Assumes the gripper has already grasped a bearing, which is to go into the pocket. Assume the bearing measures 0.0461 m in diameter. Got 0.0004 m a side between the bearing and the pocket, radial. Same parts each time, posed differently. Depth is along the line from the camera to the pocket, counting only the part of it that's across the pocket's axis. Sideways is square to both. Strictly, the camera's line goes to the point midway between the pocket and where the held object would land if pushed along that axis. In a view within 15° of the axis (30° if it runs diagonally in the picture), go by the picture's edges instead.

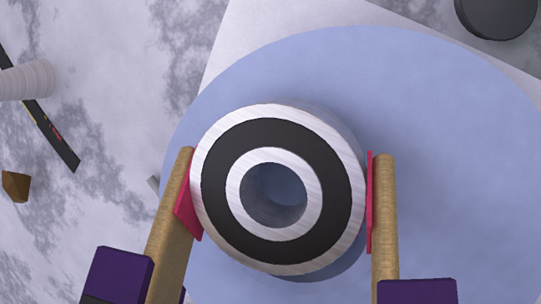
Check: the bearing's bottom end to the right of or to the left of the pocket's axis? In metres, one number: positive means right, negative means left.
-0.0079
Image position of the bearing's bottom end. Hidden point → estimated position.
[287, 177]
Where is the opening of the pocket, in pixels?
[294, 224]

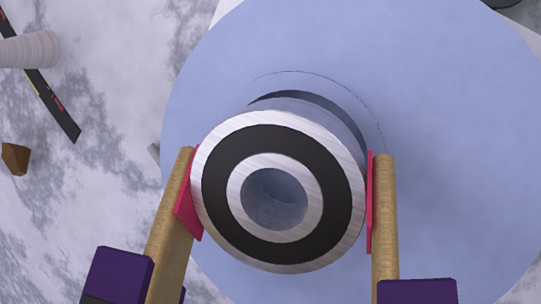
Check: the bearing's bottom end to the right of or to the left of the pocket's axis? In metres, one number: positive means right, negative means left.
0.0000
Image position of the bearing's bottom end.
[287, 176]
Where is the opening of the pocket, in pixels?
[294, 163]

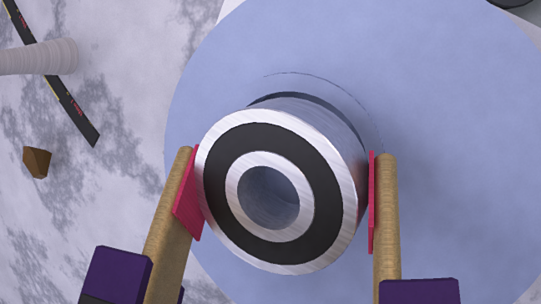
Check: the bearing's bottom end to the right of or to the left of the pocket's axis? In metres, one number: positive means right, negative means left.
0.0027
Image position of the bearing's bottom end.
[292, 176]
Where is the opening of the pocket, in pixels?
[292, 165]

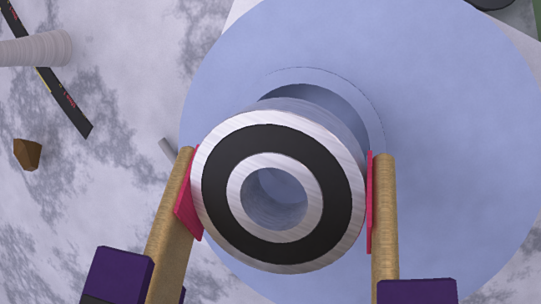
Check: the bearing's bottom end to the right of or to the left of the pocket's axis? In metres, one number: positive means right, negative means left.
-0.0003
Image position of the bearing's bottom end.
[287, 176]
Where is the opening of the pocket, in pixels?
[303, 150]

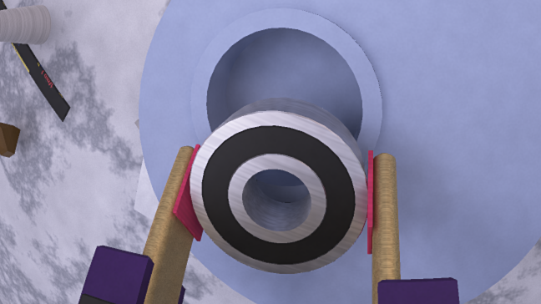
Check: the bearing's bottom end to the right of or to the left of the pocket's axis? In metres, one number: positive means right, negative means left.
0.0010
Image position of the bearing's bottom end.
[284, 175]
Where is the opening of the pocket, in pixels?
[280, 110]

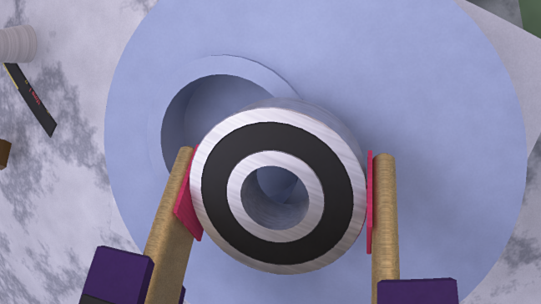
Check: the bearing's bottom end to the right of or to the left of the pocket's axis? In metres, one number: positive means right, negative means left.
0.0194
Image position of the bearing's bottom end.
[286, 176]
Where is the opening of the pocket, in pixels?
[226, 151]

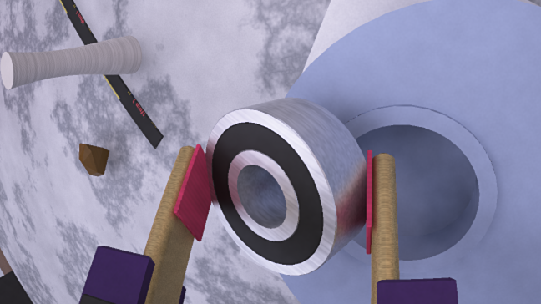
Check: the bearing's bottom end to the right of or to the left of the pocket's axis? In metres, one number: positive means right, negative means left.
-0.0291
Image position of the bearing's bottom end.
[300, 176]
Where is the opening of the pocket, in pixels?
[402, 198]

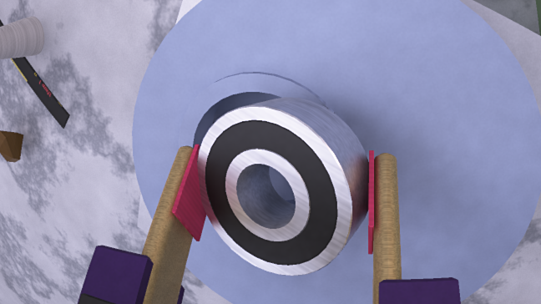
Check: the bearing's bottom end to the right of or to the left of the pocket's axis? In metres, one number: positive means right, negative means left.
0.0110
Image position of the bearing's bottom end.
[295, 177]
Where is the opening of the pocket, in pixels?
[260, 164]
